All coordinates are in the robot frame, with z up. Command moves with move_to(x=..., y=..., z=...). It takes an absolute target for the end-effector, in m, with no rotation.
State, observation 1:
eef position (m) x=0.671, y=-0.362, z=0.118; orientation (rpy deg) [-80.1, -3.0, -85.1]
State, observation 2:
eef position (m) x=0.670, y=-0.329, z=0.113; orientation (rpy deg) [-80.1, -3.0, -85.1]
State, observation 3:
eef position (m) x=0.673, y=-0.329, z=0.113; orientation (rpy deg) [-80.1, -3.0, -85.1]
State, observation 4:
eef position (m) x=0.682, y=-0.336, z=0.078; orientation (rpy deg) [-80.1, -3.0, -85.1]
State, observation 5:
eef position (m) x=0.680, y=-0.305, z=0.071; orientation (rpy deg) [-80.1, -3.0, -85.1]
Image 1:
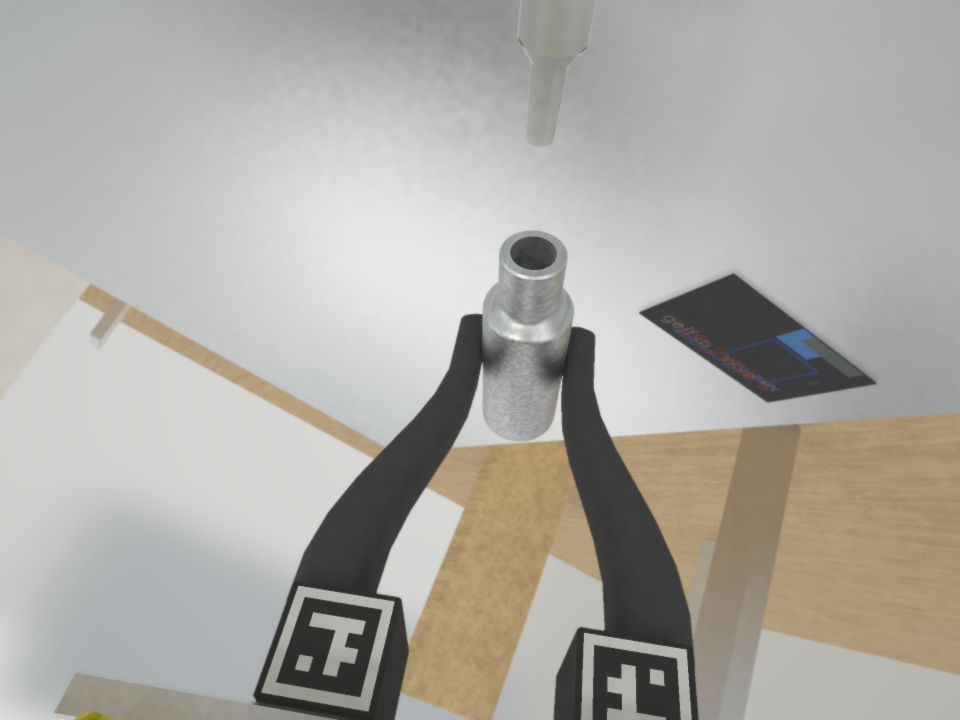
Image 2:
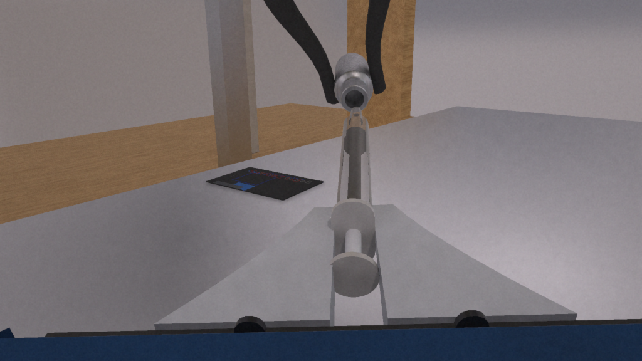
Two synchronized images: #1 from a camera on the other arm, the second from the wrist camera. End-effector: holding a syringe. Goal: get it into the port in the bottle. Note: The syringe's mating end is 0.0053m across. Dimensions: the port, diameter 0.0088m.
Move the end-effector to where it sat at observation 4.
move_to(x=0.682, y=-0.336, z=0.078)
